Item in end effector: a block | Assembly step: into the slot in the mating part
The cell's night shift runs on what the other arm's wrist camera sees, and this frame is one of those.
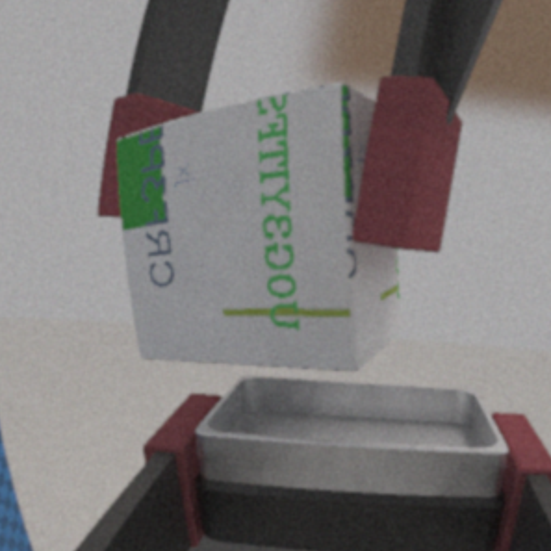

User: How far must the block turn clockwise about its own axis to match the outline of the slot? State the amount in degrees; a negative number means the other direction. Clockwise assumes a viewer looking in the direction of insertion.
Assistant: -18
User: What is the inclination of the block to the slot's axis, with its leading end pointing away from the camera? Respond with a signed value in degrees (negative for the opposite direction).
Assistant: +1
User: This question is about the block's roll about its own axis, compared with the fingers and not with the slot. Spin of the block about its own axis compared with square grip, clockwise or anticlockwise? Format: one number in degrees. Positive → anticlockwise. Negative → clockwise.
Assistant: +2
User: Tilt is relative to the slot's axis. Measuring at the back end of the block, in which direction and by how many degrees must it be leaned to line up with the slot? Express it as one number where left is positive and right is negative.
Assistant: -7°
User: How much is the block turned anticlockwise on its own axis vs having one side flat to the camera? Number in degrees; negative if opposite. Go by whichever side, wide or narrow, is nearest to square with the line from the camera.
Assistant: -33
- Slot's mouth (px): (354, 408)
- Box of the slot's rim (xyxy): [200, 376, 503, 448]
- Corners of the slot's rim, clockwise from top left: (245, 376), (472, 390), (503, 448), (200, 429)
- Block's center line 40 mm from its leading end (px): (251, 162)
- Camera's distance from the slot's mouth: 11.1 cm
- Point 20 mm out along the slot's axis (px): (359, 322)
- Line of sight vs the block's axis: 75°
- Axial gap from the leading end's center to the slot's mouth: 14.1 mm
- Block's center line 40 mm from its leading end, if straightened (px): (274, 161)
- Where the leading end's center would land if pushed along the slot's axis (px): (267, 404)
